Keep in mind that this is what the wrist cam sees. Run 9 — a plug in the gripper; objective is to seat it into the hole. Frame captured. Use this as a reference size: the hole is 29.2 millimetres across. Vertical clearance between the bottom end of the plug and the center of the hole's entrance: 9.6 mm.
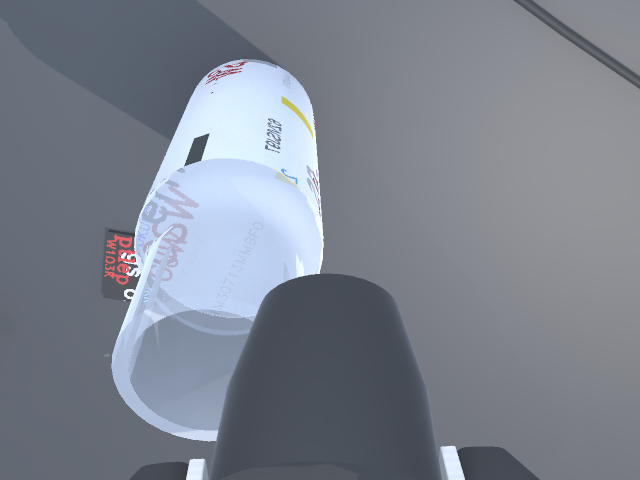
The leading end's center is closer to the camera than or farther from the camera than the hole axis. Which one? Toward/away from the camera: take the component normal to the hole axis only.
Closer
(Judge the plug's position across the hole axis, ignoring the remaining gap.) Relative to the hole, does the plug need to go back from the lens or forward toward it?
Back from the lens, 21.6 mm.
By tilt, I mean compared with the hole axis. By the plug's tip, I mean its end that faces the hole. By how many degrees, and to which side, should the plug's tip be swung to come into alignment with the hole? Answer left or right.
2 degrees, left
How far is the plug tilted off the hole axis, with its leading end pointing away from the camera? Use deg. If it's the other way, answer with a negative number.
-19
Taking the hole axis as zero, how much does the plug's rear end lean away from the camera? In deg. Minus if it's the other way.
19
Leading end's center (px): (329, 316)
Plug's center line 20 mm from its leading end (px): (326, 440)
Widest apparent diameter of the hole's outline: 161 px
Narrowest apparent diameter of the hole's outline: 120 px
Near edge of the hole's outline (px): (209, 309)
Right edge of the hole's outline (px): (289, 377)
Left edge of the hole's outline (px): (128, 370)
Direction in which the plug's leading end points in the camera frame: [0.03, -0.75, 0.66]
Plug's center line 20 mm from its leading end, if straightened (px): (336, 411)
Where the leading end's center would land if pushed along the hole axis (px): (326, 282)
